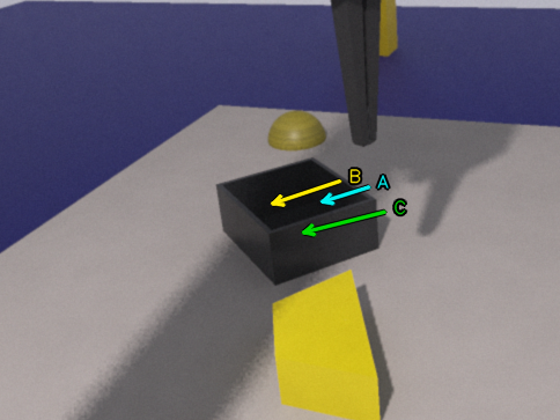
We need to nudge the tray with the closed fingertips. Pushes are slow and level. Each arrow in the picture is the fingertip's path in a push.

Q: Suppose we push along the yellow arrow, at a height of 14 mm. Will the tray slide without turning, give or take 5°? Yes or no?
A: No

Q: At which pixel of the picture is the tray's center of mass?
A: [296, 221]

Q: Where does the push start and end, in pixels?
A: From [339, 181] to [273, 203]
